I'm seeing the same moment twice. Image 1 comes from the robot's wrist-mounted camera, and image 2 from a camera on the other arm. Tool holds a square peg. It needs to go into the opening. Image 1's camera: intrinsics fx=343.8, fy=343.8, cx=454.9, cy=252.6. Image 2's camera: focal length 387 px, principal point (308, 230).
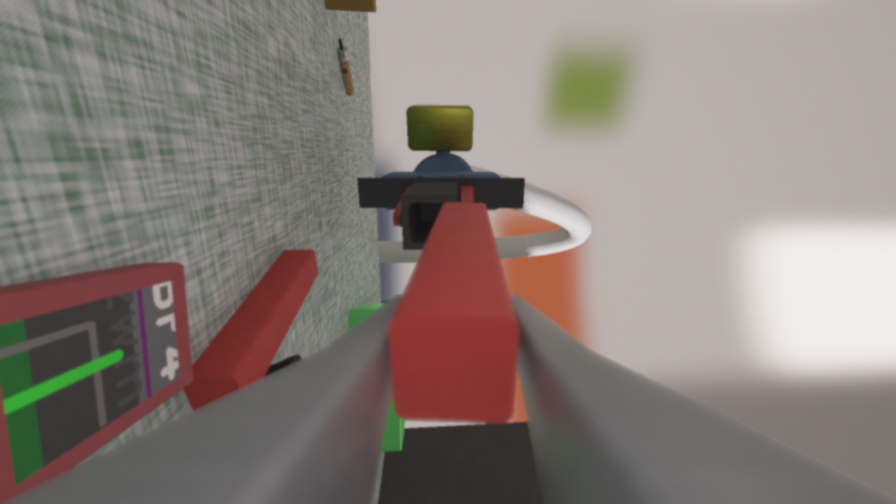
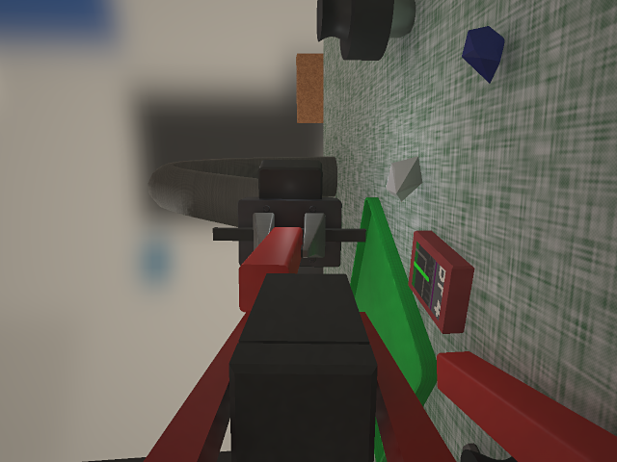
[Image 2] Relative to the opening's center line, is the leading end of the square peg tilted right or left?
Left
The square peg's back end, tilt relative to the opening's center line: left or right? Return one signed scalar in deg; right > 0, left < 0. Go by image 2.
1.9
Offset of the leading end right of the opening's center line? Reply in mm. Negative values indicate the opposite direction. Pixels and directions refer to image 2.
-17
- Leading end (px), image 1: (464, 224)
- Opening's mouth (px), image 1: (429, 223)
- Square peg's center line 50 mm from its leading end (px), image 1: (461, 262)
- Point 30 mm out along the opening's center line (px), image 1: (423, 238)
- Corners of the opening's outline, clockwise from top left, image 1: (408, 202), (449, 202), (449, 242), (409, 242)
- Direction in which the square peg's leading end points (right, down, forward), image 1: [0.04, -0.30, 0.95]
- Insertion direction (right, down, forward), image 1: [0.01, -0.29, 0.96]
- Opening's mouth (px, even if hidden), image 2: (306, 311)
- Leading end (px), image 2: (263, 289)
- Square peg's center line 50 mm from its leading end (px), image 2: (278, 259)
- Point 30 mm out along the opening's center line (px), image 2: (306, 285)
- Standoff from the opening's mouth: 16 mm
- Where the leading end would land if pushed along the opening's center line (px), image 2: (258, 303)
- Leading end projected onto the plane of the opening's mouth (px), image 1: (463, 217)
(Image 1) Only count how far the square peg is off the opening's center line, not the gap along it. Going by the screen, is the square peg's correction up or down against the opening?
The correction is down on the screen.
